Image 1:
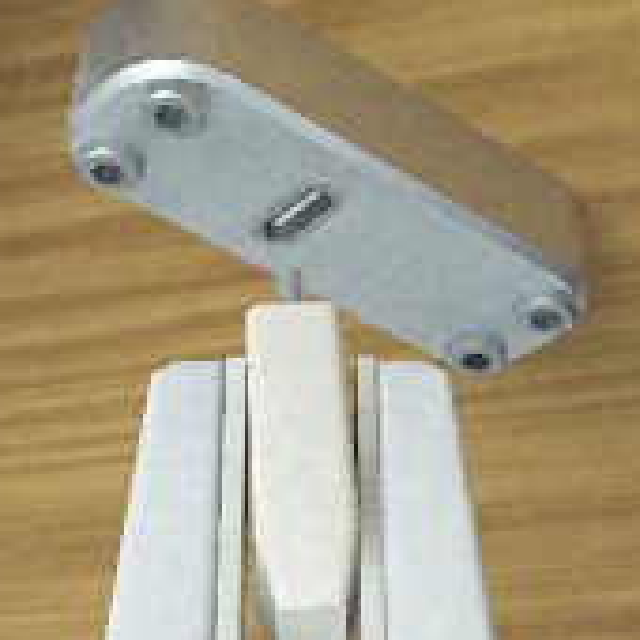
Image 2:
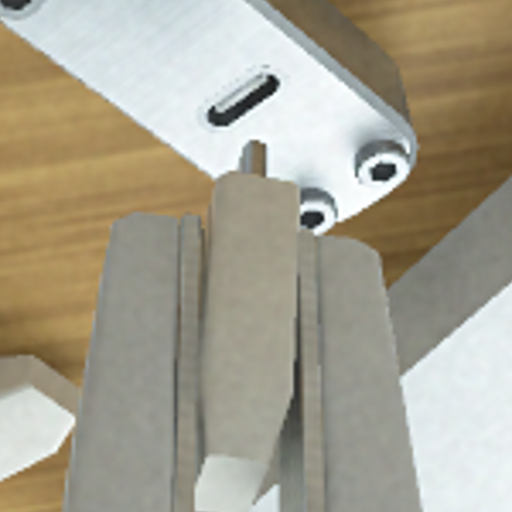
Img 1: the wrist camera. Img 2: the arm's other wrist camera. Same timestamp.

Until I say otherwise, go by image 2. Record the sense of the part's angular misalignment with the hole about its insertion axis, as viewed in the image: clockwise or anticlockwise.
anticlockwise
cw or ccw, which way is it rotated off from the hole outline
ccw
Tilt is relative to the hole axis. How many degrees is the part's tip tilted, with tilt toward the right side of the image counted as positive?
9°
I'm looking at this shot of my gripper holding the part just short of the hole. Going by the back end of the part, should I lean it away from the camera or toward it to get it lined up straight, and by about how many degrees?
Toward the camera, 4°
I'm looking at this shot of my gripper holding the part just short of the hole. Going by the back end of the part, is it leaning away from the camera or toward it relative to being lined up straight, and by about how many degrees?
Away from the camera, 4°
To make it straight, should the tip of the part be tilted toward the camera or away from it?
The tip should be tilted 4° away from the camera.
